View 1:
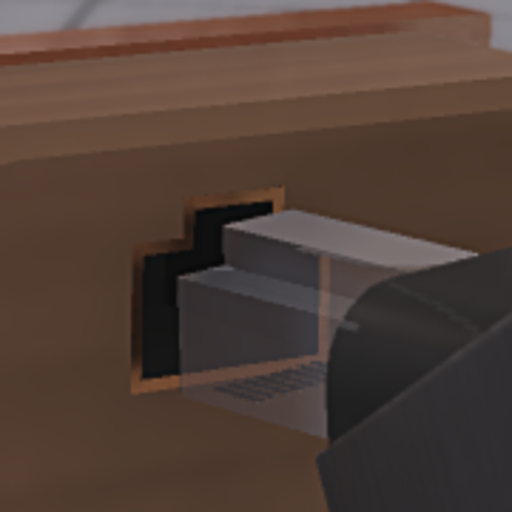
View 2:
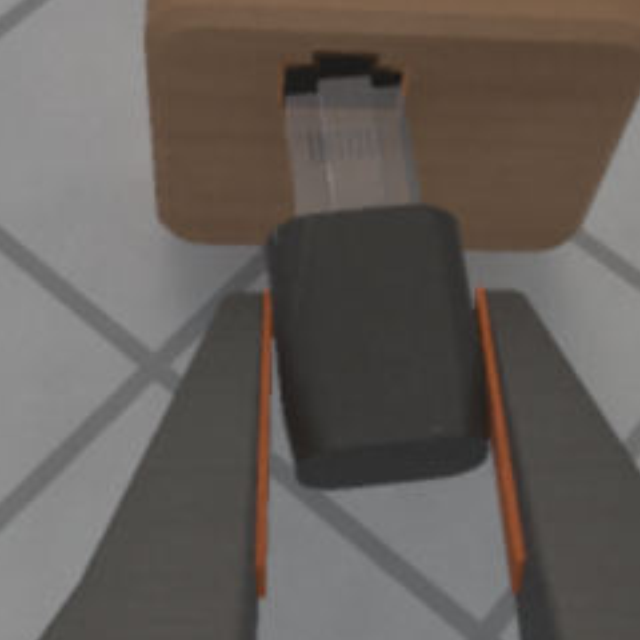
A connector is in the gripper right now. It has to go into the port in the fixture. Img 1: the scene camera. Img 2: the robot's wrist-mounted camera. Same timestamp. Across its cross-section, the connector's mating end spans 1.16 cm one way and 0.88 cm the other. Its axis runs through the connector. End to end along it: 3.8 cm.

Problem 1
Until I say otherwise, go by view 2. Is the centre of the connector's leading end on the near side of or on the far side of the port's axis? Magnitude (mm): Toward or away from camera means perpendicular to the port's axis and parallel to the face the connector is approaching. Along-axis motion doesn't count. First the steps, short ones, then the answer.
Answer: View 2: leading end at (343, 108), port at (341, 89)
View 1: leading end at (257, 315), port at (231, 305)
Let g be the gap along the axis, d the offset away from view 2's camera, and s the offset to the right in view 2
s ≈ 0.1 mm
In view 2 it looks 1.9 mm out along the axis: 0.81 g + 0.58 d = 1.9
In view 1 it looks 0.0 mm across the axis (down is positive): 0.9 d - 0.44 s = 0.0
Solving: g = 2.3 mm, d = 0.0 mm
Final answer: 0.0 mm
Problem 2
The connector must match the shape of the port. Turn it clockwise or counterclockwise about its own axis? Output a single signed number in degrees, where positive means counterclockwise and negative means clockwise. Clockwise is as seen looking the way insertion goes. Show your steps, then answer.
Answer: Across its leading end, its midline runs from (285, 113) to (399, 103)
Matched to the port, that would run from (285, 111) to (399, 105)
So it's rolled about 4° counterclockwise
Final answer: -4
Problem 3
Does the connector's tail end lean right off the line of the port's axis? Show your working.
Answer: Leading end at (343, 108)
30 mm back along its center line: (381, 379)
If it were straight, that would be at (348, 380)
The difference has a component of 32.4 px right
At about 10.98 px/mm, that's 32.4 / 10.98 = 3.0 mm
Its tail end leans asin(3.0 / 30) = 6° that way, so its leading end points left
Final answer: yes
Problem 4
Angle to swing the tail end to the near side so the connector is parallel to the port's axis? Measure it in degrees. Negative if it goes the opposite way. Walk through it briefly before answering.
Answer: If it were straight, the connector would be seen about 55° from end-on
It's seen about 56° from end-on
Its tail end leans 56 - 55 = 1° to the far side, so its leading end points to the near side
Final answer: 1
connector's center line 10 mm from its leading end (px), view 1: (384, 349)
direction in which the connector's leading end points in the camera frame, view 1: [-0.72, -0.19, 0.67]
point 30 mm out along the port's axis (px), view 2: (347, 357)
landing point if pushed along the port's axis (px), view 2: (342, 90)
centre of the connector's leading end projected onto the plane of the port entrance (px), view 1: (233, 307)
